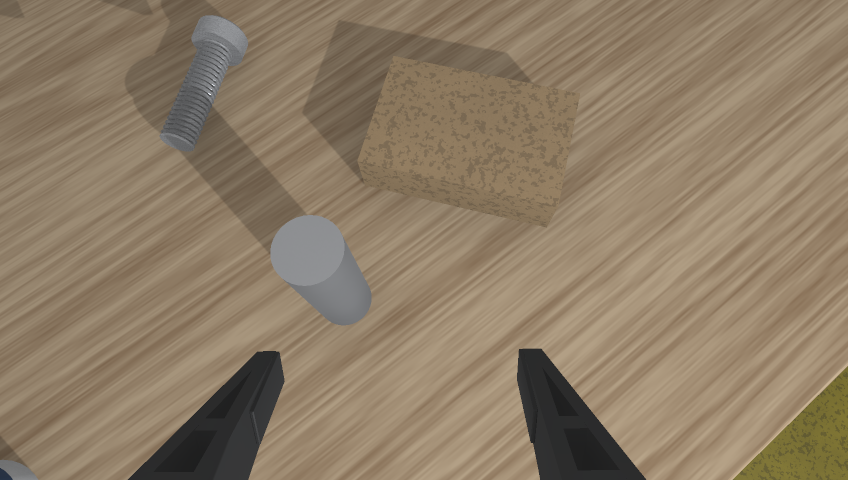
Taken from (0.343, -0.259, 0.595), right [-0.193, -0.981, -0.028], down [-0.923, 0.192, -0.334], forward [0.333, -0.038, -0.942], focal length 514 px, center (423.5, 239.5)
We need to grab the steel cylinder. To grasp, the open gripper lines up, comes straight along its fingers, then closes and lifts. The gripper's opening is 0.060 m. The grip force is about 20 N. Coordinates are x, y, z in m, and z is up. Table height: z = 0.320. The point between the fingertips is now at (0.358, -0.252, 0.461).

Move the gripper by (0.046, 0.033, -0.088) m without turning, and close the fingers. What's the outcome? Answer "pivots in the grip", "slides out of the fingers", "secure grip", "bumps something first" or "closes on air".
slides out of the fingers

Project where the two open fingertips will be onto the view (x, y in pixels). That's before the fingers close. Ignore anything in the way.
(254, 297) and (389, 296)
